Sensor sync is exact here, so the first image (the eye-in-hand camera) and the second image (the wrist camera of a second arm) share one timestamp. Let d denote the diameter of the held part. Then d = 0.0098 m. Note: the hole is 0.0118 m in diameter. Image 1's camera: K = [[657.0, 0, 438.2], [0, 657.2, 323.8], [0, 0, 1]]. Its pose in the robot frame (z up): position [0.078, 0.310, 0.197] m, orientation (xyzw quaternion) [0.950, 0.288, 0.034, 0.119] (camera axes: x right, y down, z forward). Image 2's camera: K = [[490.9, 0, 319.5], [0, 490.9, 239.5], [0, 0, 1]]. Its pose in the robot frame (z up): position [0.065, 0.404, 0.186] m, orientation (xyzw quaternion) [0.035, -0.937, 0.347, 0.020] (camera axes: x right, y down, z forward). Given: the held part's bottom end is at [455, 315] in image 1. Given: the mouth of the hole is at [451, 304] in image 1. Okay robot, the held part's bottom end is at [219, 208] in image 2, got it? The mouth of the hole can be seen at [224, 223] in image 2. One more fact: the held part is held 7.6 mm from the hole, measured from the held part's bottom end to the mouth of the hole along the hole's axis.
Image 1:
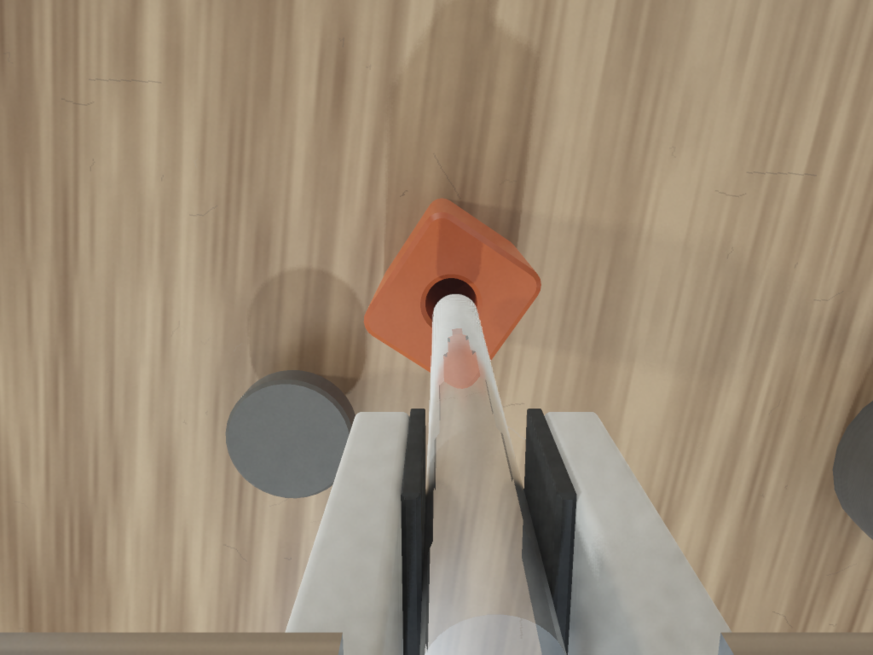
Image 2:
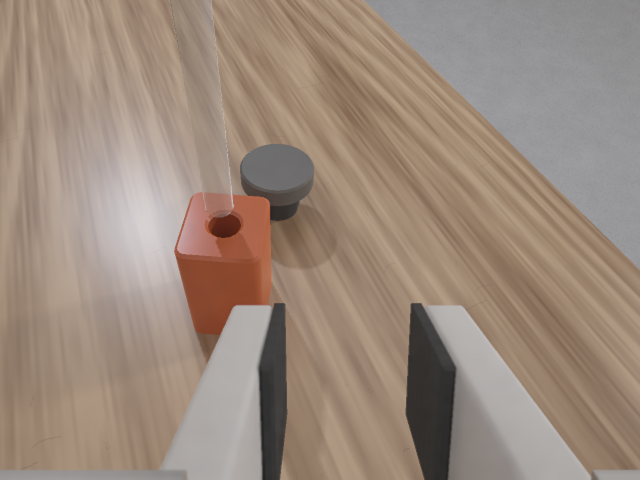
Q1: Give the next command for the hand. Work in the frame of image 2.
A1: Shift the held part 0.9 mm right. Then slide it straight in.
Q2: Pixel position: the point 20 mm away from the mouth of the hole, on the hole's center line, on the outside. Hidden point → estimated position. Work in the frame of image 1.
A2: [452, 326]
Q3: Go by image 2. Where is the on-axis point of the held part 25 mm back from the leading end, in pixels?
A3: [211, 153]
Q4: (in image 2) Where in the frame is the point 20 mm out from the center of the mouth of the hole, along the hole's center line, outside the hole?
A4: [219, 183]
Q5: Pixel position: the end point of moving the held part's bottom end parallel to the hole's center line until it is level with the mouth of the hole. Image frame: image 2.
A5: [221, 223]
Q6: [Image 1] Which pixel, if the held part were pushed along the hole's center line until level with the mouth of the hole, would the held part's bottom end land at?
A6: [454, 307]
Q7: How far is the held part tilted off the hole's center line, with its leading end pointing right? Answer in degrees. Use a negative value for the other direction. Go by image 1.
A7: 0
